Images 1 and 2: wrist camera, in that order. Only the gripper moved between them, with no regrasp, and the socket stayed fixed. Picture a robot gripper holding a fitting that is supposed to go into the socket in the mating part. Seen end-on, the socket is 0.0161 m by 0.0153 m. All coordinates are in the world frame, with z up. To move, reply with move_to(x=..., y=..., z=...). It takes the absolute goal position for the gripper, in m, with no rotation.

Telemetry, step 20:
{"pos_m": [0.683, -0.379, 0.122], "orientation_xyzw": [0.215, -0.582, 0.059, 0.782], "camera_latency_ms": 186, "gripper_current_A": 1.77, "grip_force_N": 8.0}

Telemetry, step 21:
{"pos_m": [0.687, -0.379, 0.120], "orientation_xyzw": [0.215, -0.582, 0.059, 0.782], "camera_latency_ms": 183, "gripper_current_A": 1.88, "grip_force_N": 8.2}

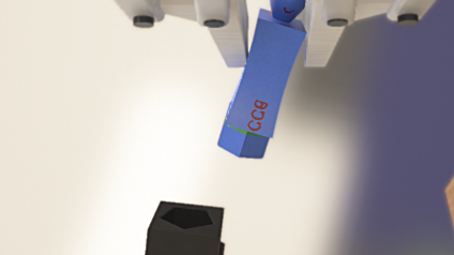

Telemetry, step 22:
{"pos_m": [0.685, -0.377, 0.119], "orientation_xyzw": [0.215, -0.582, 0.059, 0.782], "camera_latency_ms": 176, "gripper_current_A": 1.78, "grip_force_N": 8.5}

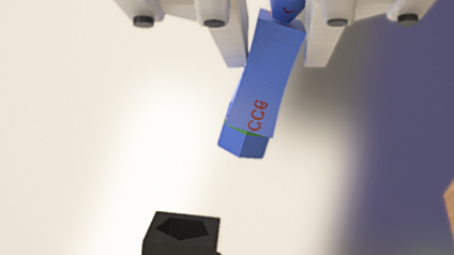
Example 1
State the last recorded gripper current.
1.78 A
